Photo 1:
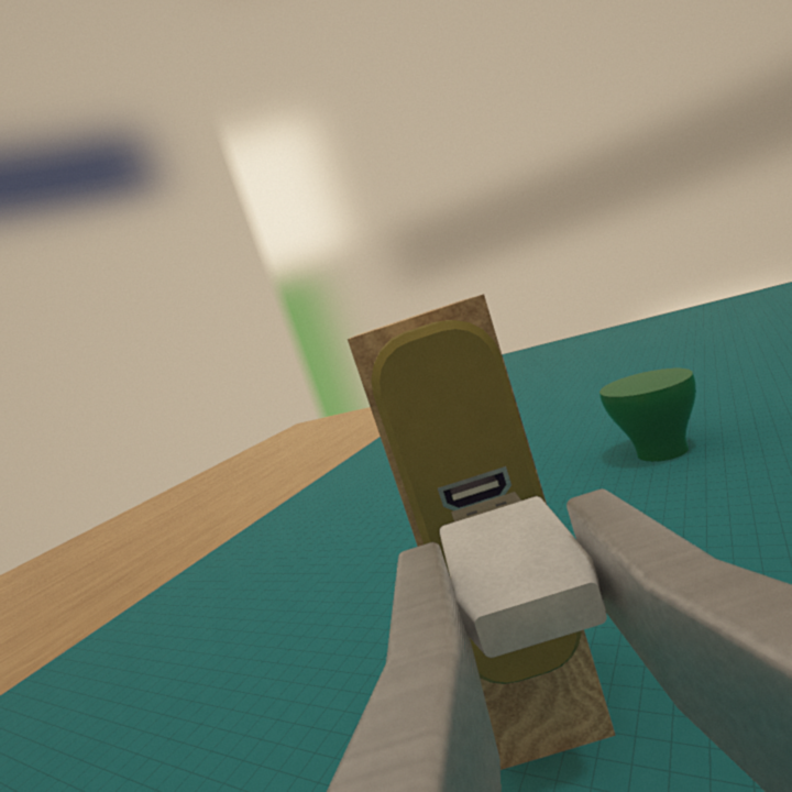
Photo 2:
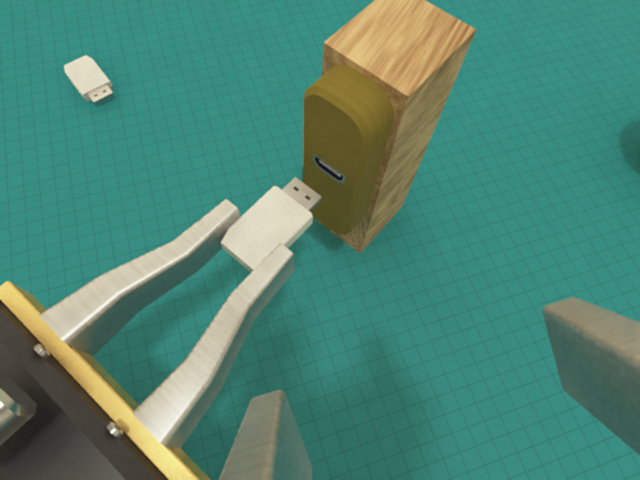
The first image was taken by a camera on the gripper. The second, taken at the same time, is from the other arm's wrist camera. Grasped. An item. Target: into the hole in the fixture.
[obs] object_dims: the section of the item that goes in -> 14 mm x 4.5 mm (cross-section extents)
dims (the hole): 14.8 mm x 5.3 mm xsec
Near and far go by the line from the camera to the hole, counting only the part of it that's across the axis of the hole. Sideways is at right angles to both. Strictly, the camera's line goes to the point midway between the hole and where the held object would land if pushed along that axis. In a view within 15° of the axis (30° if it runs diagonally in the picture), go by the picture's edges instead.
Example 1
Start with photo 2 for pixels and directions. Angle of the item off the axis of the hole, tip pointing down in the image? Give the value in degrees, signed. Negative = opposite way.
0

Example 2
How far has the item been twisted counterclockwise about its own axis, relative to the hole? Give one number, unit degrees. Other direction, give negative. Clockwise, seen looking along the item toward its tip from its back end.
0
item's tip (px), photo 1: (485, 511)
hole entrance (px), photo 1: (476, 491)
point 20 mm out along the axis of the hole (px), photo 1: (492, 524)
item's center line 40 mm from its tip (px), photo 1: (539, 617)
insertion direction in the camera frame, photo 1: [-0.01, -0.14, 0.99]
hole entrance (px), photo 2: (328, 169)
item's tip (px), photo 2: (308, 189)
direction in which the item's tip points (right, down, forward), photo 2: [0.65, -0.68, 0.35]
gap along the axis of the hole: 12.7 mm
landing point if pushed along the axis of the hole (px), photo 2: (328, 169)
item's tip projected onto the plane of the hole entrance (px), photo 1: (476, 491)
